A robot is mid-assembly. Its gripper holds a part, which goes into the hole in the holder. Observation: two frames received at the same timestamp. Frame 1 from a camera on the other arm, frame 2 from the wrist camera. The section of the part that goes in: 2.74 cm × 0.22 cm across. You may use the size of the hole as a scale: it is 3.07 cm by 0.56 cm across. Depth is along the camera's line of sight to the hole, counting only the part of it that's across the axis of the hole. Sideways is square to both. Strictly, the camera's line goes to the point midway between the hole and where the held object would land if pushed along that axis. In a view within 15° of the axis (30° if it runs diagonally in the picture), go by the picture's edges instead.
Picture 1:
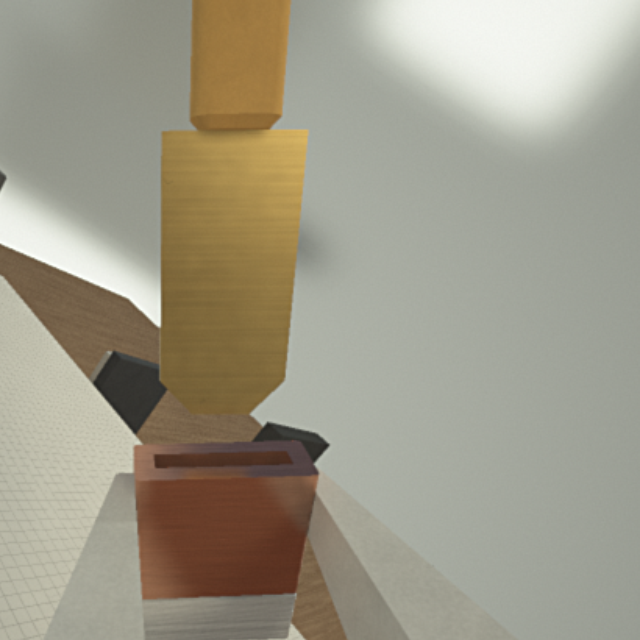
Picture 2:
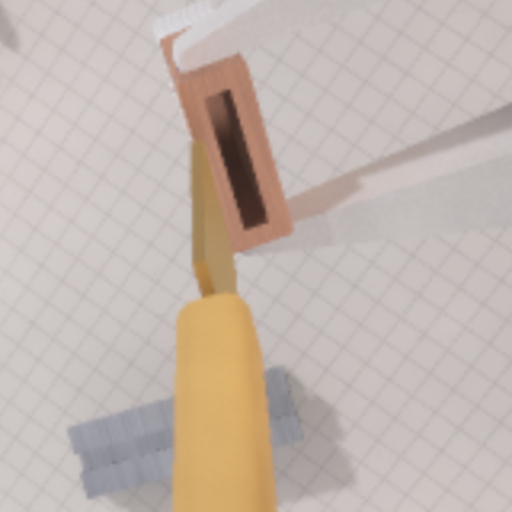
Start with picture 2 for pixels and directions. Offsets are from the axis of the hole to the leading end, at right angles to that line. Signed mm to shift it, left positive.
-6 mm
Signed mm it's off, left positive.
6 mm
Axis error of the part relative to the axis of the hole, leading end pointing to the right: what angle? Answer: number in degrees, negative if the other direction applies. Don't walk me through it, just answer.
7
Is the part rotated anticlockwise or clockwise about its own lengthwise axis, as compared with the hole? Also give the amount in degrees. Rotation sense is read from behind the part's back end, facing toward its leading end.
2° clockwise
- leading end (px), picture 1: (220, 413)
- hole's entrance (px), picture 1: (222, 459)
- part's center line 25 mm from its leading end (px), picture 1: (225, 302)
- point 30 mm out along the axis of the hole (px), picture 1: (233, 331)
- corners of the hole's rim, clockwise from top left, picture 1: (153, 454), (286, 450), (293, 464), (155, 468)
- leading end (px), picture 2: (213, 187)
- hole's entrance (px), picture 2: (237, 162)
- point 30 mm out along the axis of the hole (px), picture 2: (263, 219)
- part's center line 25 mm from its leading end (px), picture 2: (215, 244)
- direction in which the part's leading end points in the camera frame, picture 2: [0.09, -0.60, 0.79]
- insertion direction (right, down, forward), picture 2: [-0.03, -0.57, 0.82]
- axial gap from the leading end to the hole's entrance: 8 mm
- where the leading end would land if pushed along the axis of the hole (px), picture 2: (207, 173)
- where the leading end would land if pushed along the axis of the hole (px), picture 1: (217, 444)
